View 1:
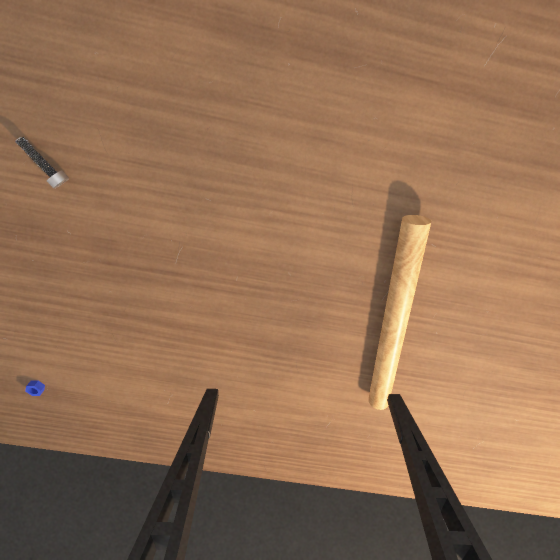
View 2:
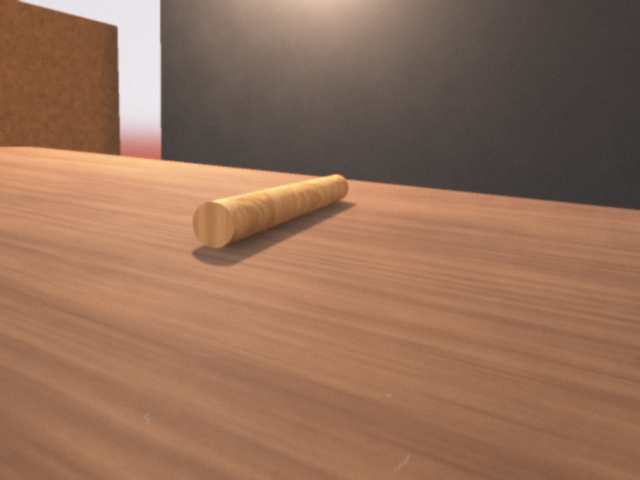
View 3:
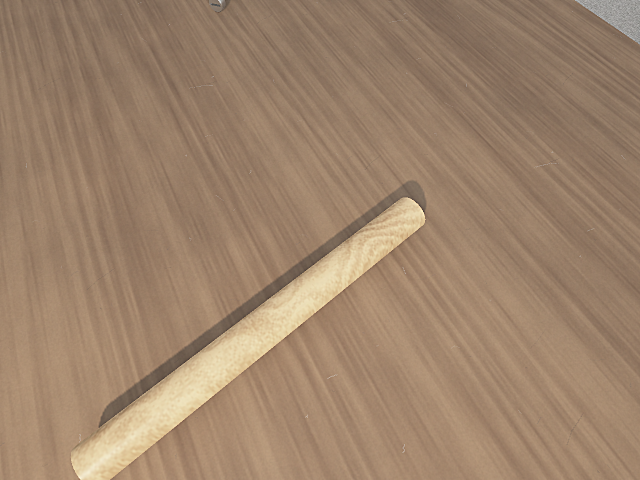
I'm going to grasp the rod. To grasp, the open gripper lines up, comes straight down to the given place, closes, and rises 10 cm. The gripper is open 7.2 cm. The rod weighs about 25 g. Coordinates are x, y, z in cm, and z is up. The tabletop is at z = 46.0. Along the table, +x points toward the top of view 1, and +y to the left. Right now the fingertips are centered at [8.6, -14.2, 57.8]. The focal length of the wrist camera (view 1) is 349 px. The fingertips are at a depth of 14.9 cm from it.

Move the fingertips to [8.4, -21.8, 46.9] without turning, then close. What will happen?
It's held firmly, and lifts cleanly.

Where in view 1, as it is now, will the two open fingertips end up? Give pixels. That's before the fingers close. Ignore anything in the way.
[355, 269] and [460, 272]

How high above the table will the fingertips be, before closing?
0.9 cm

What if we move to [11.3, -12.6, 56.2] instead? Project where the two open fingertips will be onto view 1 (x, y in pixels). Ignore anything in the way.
[183, 317] and [351, 321]

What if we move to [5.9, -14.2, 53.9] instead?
[234, 368] and [362, 372]

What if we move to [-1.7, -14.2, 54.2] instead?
[241, 454] and [349, 457]

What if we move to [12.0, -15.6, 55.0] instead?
[254, 288] and [417, 292]
